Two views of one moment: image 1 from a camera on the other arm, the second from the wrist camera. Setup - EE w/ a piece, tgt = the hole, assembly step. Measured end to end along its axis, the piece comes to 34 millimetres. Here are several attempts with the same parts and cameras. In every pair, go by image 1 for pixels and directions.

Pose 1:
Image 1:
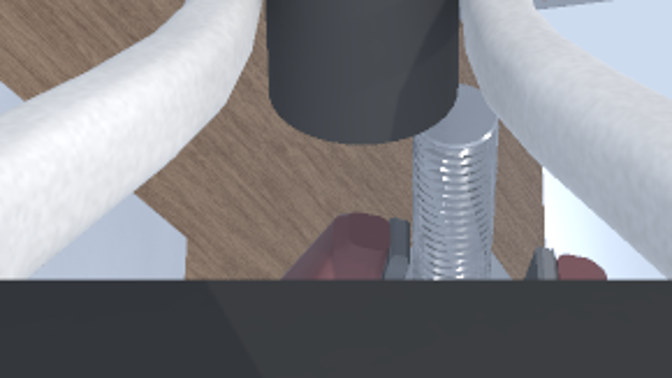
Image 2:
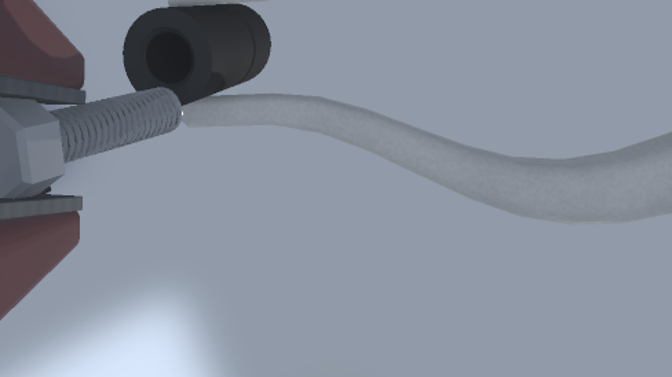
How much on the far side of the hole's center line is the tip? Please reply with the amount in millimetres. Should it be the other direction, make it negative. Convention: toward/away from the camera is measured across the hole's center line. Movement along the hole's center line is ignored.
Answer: -0.4
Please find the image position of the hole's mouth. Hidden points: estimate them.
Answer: (363, 87)
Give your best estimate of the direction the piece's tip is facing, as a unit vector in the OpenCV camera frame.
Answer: [0.00, -0.73, -0.68]

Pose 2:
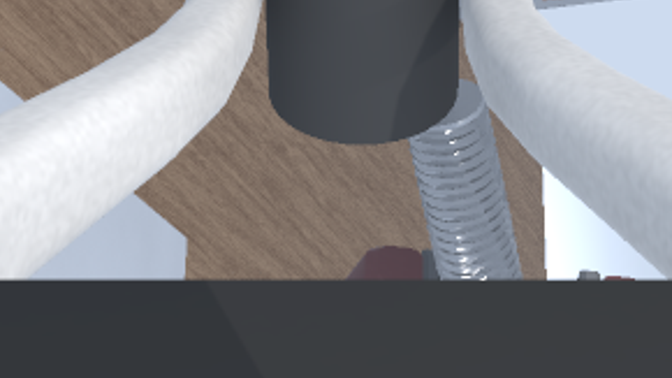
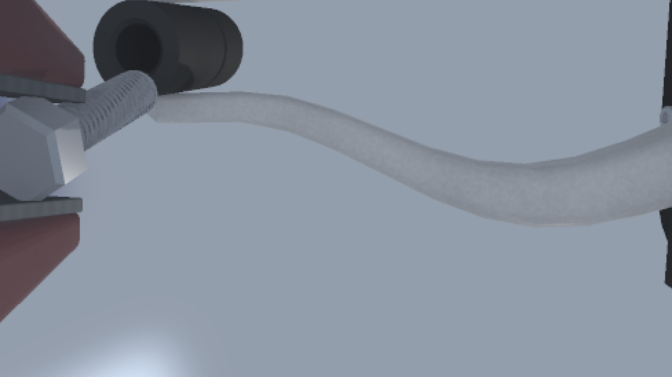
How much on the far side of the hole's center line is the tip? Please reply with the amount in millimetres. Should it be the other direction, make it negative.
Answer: -0.7
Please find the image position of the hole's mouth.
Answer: (363, 87)
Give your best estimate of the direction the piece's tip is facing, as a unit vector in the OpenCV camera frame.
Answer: [-0.19, -0.86, -0.47]

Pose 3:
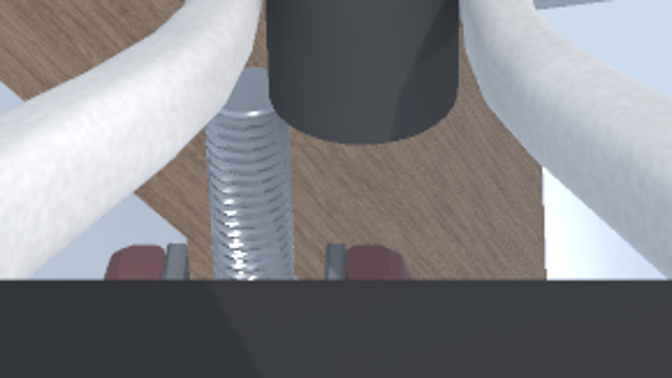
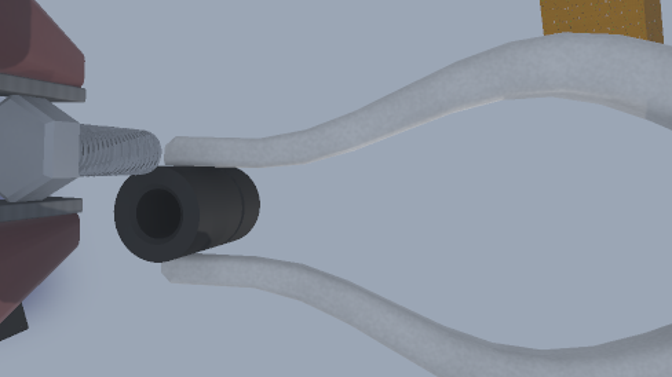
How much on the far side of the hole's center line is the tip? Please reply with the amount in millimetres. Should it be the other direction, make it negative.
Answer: +2.7
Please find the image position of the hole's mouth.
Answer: (363, 87)
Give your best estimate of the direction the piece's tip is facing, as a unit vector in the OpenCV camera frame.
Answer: [0.00, -0.87, -0.49]

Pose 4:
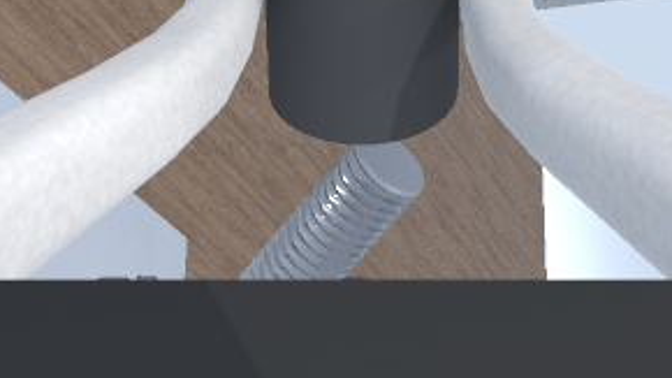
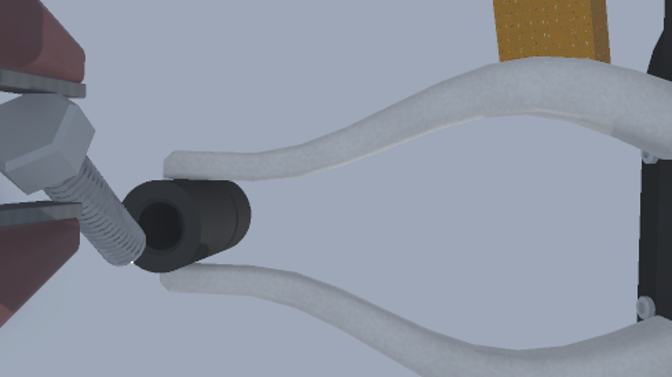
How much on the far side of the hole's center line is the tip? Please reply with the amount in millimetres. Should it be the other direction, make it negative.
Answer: +1.6
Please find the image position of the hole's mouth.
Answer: (363, 87)
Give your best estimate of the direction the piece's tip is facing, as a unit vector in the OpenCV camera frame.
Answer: [0.57, -0.71, -0.42]

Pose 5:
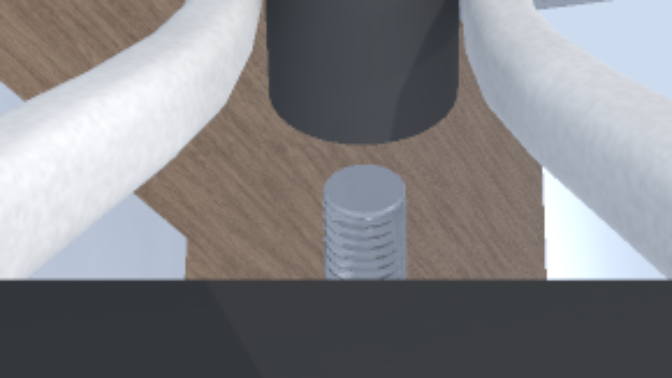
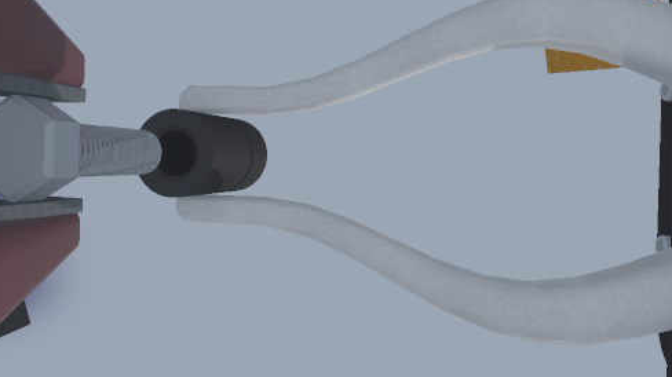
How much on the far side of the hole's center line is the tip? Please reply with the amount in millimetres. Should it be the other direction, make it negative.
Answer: 0.0
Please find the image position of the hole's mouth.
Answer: (363, 87)
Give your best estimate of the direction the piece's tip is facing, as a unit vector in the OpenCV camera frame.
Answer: [0.00, -0.87, -0.49]

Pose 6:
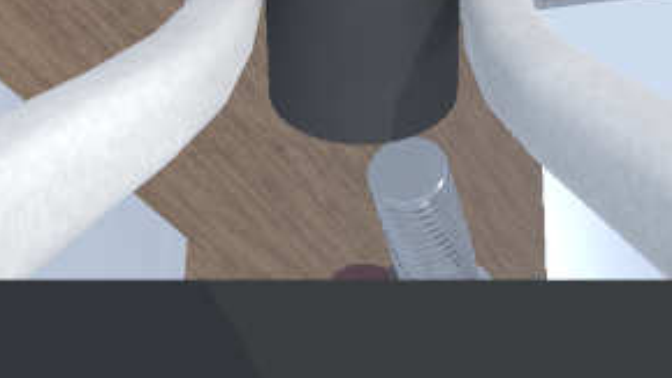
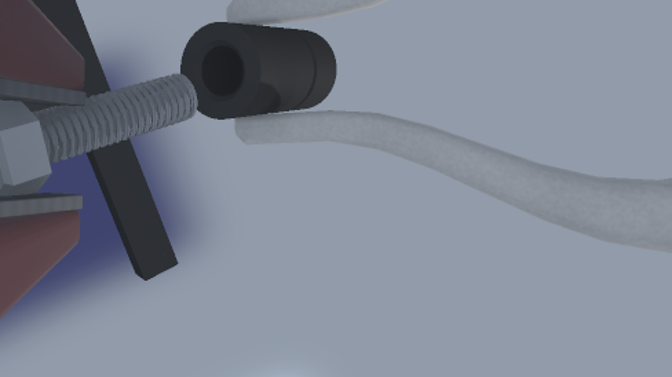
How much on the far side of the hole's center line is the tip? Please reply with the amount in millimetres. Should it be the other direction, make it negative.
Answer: +0.7
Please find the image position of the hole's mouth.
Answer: (363, 87)
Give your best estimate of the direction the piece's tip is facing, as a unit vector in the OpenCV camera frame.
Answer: [-0.18, -0.68, -0.71]
